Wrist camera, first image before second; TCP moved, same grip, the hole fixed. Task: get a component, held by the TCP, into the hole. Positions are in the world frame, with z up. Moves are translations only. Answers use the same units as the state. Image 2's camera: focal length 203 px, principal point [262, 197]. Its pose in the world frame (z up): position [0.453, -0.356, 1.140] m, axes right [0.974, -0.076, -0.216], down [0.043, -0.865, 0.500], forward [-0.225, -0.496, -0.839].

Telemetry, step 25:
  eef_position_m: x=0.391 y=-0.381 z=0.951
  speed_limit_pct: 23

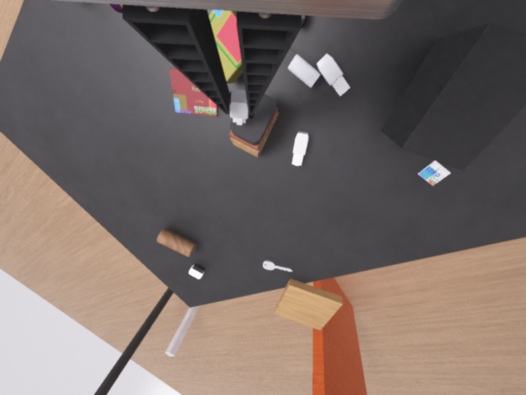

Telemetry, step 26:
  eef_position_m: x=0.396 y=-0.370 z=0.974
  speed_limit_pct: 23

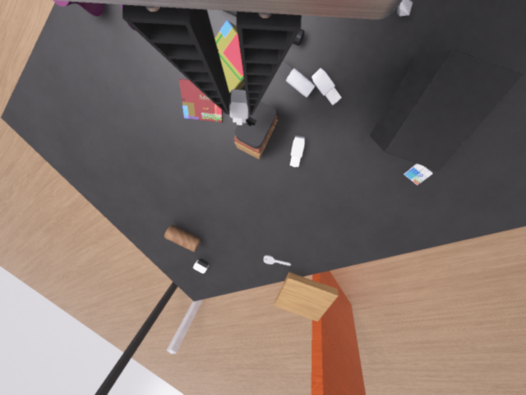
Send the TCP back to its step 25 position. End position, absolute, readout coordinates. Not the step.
x=0.391 y=-0.381 z=0.951
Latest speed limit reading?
23%
